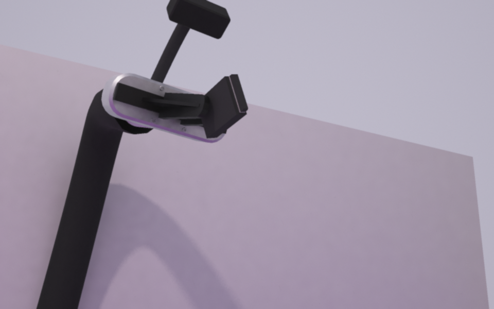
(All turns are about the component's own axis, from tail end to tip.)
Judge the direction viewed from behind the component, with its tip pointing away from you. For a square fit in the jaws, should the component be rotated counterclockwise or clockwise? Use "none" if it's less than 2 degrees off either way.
counterclockwise
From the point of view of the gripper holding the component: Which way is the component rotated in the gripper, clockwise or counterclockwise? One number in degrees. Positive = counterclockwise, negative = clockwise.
-20
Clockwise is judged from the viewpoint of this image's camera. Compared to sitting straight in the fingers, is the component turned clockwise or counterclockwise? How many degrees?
counterclockwise, 20 degrees
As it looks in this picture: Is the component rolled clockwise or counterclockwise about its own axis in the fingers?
counterclockwise
